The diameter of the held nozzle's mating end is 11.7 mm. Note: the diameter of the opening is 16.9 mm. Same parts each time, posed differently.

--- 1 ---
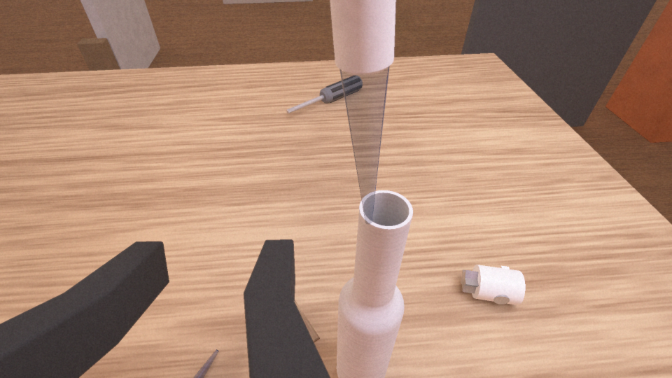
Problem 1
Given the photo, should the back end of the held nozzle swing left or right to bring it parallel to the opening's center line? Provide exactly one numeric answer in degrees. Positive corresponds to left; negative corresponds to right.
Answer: -5.3

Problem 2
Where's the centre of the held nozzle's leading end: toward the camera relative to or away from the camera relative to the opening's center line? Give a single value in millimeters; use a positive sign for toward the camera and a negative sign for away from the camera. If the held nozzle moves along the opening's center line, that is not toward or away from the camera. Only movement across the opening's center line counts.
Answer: 12.2

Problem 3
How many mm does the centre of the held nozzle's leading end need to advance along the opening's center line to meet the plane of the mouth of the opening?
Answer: 5.3 mm

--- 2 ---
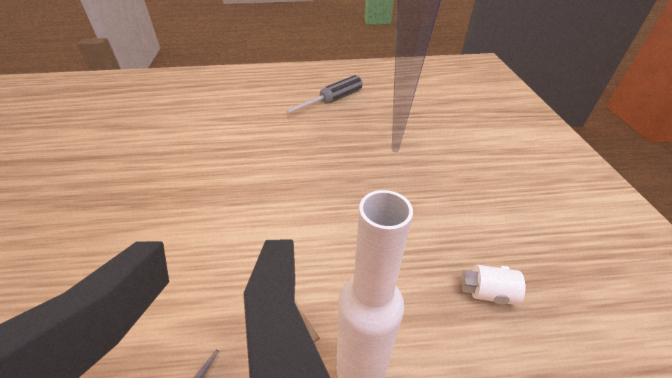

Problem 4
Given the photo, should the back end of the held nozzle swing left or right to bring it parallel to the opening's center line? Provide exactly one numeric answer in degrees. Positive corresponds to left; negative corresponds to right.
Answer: 0.0

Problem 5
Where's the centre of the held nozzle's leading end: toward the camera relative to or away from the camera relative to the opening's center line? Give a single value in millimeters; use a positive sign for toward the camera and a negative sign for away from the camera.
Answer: 0.0

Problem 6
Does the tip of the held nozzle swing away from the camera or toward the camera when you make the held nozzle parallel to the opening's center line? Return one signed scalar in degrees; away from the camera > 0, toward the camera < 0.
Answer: 0.0

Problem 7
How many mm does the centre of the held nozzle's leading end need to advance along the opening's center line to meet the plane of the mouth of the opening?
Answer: 26.9 mm

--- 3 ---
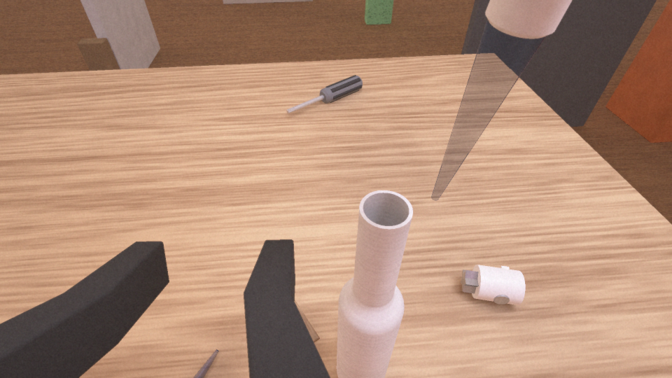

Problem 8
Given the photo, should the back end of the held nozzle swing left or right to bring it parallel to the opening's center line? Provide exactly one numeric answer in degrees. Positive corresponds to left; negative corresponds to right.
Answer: 6.0

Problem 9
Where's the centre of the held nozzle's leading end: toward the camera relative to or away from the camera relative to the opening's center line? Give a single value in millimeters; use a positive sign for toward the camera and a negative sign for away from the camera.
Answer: 6.3

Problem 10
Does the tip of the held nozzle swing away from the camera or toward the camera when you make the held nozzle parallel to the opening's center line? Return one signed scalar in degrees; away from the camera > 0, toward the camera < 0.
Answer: -4.1

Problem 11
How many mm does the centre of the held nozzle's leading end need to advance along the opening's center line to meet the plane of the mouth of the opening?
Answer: 16.1 mm

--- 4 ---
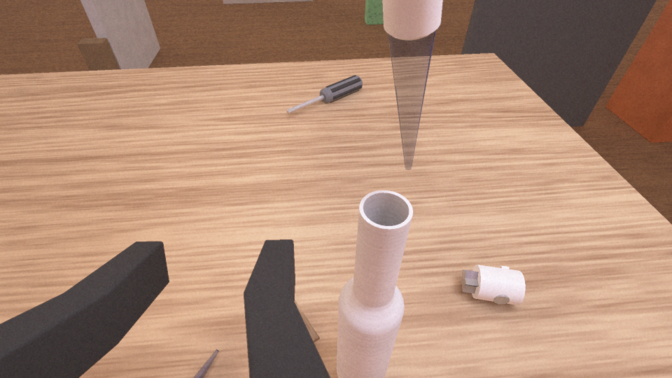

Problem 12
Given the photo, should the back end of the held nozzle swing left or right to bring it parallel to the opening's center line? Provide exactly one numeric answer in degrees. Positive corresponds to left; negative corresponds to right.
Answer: -6.4

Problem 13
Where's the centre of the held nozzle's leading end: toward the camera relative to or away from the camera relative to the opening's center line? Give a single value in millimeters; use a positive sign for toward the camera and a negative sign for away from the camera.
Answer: -11.3

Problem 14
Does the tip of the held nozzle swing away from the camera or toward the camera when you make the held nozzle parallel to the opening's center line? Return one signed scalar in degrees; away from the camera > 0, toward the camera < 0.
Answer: -12.2

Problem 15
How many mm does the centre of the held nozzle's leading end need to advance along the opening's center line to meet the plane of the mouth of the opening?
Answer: 11.5 mm

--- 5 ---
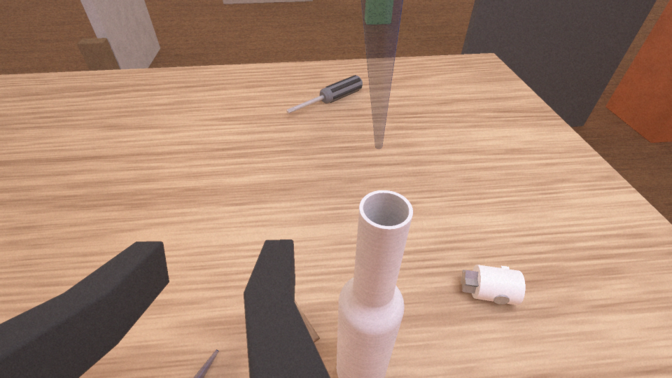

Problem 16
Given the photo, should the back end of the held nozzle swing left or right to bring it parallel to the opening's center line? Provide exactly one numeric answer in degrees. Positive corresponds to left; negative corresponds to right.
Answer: -4.1

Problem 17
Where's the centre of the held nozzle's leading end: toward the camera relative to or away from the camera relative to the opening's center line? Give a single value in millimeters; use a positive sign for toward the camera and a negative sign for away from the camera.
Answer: -2.6

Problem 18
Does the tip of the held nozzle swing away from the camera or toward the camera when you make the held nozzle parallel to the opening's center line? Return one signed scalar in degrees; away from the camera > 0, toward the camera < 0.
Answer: -2.4

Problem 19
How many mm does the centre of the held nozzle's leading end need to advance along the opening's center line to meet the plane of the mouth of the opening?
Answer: 25.5 mm

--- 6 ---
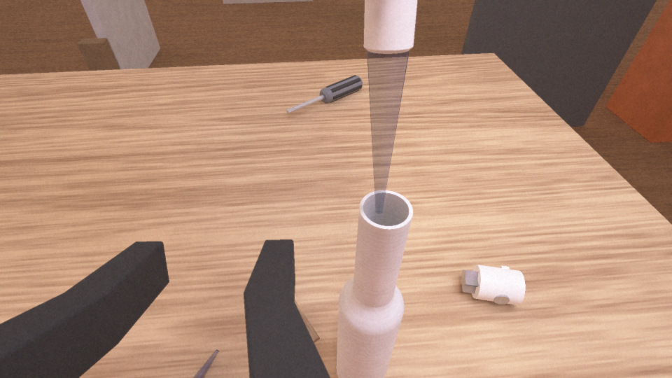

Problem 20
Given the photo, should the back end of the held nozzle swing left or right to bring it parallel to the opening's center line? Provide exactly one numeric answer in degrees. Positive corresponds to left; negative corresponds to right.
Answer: -4.0

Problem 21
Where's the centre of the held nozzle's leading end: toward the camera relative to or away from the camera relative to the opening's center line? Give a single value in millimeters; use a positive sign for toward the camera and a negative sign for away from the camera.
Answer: 4.6

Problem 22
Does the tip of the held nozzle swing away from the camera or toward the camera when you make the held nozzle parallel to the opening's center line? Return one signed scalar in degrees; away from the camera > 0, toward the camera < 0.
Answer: 11.9

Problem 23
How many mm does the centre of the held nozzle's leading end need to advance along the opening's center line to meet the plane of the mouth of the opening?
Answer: 2.4 mm

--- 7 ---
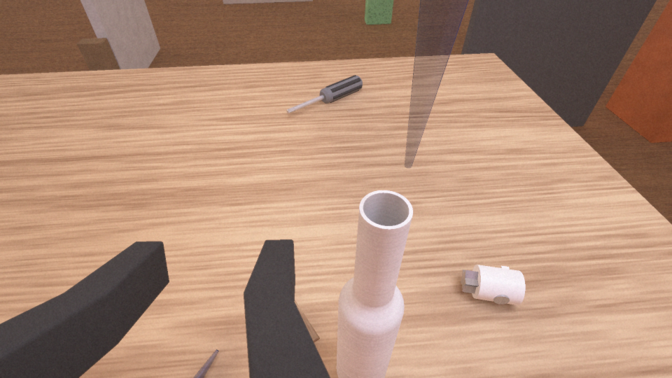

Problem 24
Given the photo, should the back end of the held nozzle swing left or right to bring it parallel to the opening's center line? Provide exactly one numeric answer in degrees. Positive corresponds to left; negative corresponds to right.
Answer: 0.9

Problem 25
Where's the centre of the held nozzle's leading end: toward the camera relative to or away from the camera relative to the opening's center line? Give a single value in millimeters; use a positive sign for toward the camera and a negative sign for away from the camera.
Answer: 1.2

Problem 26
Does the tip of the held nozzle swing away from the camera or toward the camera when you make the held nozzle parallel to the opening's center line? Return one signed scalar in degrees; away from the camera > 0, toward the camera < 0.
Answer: 1.7

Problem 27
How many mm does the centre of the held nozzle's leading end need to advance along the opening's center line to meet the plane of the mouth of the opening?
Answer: 22.3 mm

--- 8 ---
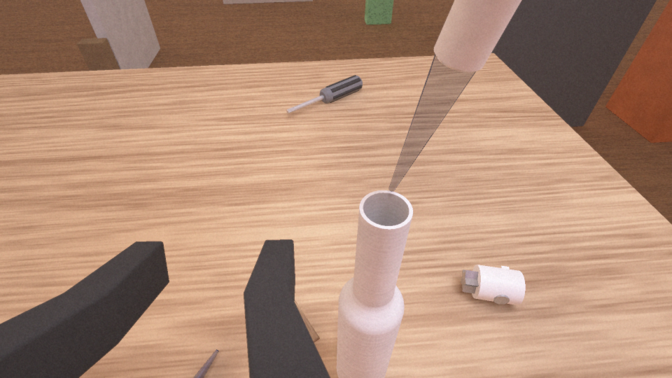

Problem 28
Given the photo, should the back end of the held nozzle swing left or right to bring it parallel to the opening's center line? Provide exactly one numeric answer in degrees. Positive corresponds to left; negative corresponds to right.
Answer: 11.8

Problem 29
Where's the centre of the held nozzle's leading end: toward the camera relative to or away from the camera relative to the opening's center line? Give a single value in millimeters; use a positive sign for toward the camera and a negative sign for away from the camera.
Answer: -7.8

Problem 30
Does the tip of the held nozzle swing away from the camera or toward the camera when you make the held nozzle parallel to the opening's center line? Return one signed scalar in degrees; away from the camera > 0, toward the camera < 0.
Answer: -4.7

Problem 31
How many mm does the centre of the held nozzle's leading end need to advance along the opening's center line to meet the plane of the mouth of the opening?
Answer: 2.7 mm
